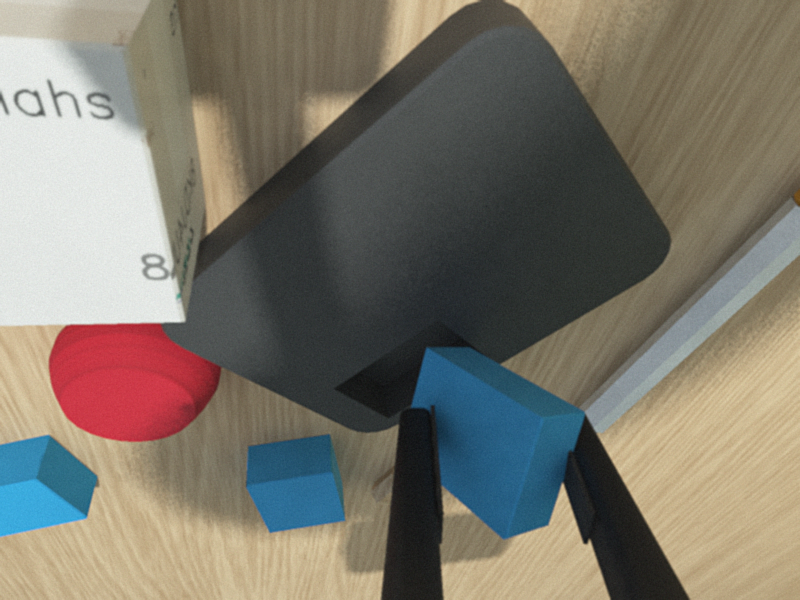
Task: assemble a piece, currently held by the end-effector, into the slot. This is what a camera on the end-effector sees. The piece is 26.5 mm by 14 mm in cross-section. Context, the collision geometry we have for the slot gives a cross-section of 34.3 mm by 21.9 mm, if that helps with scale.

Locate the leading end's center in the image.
(434, 396)
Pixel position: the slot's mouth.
(411, 373)
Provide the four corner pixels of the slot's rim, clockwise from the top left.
(333, 388), (438, 319), (489, 358), (388, 418)
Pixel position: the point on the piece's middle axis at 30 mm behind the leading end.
(525, 461)
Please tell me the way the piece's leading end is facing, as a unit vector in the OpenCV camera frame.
[-0.58, -0.30, 0.76]
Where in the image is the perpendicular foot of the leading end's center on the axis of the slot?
(416, 400)
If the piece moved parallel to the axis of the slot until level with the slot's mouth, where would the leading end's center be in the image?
(428, 370)
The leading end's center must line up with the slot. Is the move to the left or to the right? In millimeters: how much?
left, 4.4 mm
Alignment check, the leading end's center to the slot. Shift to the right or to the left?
left
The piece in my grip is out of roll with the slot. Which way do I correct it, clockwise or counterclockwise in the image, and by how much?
Clockwise, by 25°.
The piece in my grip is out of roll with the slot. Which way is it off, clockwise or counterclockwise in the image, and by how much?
Counterclockwise, by 25°.
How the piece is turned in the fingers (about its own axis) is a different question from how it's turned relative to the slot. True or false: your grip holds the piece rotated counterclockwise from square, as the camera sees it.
False
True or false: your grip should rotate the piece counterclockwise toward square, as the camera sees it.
True
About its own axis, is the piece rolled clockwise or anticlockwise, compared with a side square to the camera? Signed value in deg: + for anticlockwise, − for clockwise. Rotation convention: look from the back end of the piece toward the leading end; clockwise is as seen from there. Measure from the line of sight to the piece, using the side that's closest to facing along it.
28
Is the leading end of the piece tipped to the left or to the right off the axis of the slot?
left
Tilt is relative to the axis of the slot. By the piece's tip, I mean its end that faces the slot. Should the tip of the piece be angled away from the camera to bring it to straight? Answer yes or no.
no
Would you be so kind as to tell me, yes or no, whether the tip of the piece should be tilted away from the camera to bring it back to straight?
No
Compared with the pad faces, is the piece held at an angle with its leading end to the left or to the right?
left
